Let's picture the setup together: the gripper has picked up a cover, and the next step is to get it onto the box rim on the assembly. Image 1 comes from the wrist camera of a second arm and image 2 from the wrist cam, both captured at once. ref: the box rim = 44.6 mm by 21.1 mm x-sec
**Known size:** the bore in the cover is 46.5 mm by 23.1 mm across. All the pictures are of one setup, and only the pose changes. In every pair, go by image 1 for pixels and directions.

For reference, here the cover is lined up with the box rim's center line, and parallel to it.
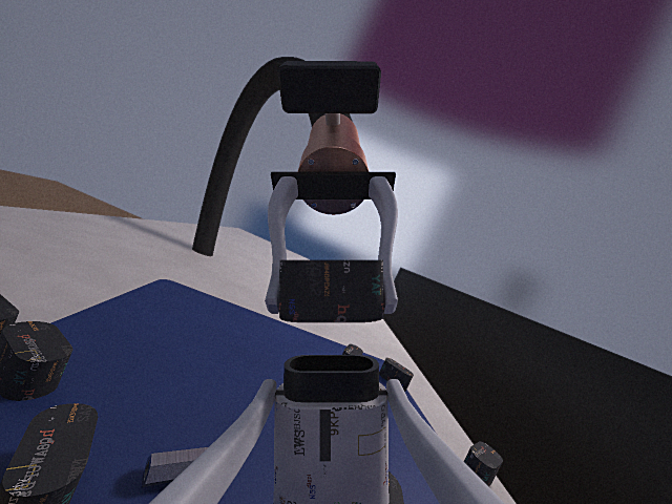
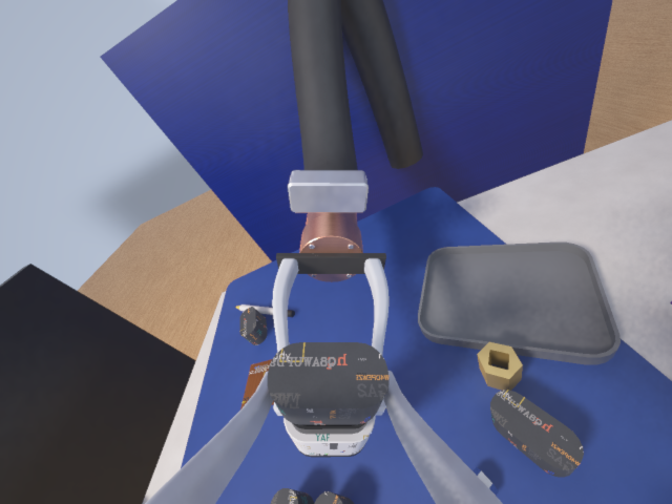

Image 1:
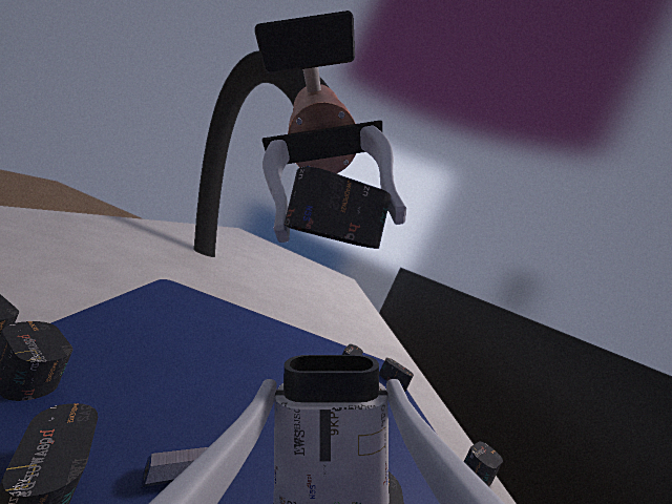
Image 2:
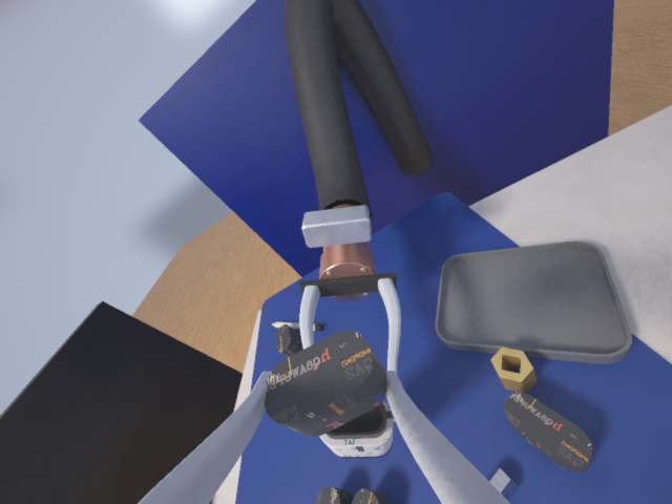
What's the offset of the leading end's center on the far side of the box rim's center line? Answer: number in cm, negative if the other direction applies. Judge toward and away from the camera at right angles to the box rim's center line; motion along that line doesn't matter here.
0.39
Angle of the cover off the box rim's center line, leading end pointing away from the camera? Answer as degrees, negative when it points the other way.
1
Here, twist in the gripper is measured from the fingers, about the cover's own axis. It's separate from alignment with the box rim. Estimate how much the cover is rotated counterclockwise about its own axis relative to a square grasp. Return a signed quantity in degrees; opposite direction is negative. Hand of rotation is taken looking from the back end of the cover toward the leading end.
18
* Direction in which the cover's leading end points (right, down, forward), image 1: [-0.23, 0.97, -0.02]

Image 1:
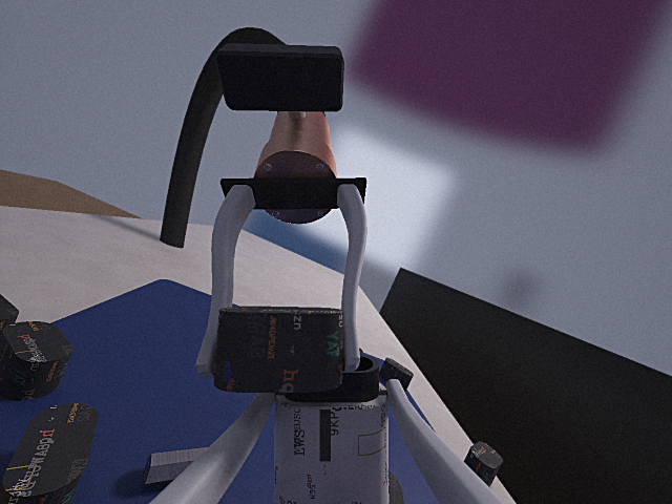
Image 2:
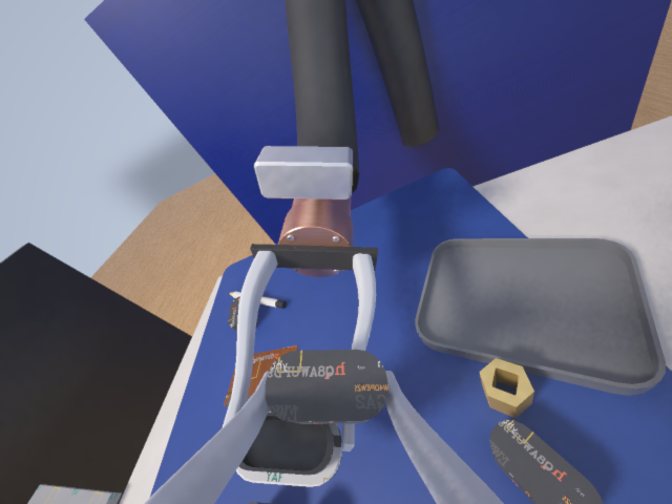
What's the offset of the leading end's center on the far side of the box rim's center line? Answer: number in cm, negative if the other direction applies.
-1.81
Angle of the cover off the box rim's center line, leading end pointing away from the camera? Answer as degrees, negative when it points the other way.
-5
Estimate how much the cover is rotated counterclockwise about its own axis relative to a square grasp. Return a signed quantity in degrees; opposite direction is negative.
0
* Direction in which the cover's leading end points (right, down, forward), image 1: [-0.02, 0.99, -0.13]
